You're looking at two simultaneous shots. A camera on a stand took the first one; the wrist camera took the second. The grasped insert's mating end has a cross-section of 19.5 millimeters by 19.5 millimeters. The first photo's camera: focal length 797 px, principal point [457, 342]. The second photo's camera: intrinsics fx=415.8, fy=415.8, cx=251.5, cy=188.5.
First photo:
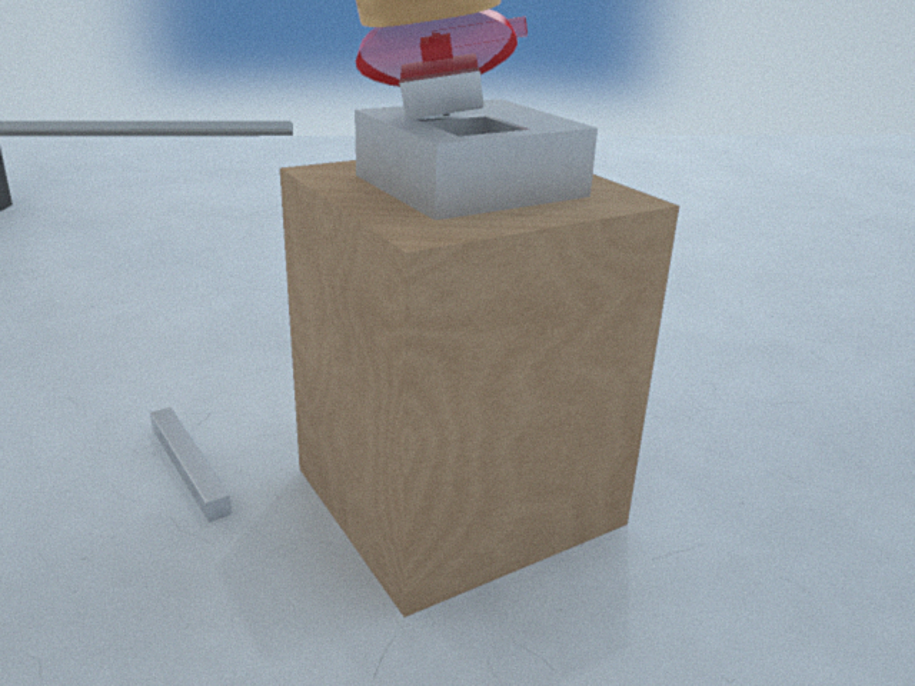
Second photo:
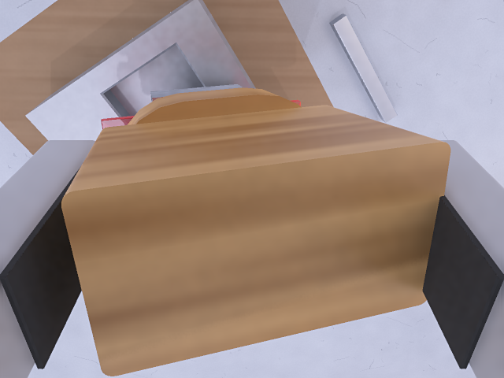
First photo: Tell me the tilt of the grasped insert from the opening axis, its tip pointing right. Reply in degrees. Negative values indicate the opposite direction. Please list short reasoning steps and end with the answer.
Tip at [444, 103]
20 mm back along its center line: [432, 21]
If it were straight, that would be at [446, 20]
The difference has a component of 13.9 px left
At about 4.09 px/mm, that's 13.9 / 4.09 = 3.4 mm
Its rear end leans asin(3.4 / 20) = 10° that way, so its tip points right
Answer: 10
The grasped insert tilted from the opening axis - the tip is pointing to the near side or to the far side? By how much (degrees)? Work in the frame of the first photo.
6° to the far side
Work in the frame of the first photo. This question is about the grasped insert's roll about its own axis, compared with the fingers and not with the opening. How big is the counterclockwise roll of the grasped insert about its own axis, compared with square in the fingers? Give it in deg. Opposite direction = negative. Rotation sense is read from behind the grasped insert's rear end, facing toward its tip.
3
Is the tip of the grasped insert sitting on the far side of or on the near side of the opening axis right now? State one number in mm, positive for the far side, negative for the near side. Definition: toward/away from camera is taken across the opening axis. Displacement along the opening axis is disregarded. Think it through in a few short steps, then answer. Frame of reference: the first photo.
The first photo: tip at [444, 103], opening at [472, 124]
The second photo: tip at [198, 129], opening at [165, 107]
Let g be the gap along the axis, d the offset away from the first photo's camera, and s the offset to the right in the first photo
s ≈ -7.5 mm
In the first photo it looks 4.9 mm out along the axis: 0.98 g + 0.2 d = 4.9
In the second photo it looks 2.5 mm out along the axis: 0.31 g + 0.89 d + 0.33 s = 2.5
Solving: g = 4.2 mm, d = 4.1 mm
Answer: 4.1
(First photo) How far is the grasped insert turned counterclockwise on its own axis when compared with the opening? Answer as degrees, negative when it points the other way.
-29
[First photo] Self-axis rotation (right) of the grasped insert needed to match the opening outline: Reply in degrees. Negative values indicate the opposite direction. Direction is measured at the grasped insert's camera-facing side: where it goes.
29
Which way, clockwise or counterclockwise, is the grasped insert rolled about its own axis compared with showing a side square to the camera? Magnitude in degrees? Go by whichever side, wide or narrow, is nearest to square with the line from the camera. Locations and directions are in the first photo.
1° clockwise
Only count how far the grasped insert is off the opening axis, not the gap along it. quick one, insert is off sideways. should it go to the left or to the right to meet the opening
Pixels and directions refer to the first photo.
to the right
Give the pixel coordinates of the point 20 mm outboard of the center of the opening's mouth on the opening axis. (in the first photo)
[476, 41]
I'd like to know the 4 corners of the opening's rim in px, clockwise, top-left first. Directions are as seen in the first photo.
[418, 120], [484, 114], [528, 129], [459, 136]
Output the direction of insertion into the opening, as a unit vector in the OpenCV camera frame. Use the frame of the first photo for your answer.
[-0.03, 0.89, 0.45]
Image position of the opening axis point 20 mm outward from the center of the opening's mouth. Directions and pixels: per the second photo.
[156, 137]
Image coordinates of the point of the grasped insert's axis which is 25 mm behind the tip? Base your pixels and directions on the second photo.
[218, 162]
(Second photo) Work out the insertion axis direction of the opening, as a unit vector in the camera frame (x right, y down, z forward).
[-0.09, -0.47, 0.88]
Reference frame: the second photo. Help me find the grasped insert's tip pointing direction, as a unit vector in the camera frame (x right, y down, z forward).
[-0.26, -0.36, 0.89]
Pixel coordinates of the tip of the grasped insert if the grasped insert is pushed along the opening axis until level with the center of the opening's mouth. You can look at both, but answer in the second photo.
[198, 123]
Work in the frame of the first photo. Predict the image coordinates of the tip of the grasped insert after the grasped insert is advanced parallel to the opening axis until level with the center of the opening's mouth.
[443, 120]
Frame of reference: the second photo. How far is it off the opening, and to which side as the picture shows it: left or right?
8.2 mm to the right
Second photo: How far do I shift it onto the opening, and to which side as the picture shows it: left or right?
8.2 mm to the left
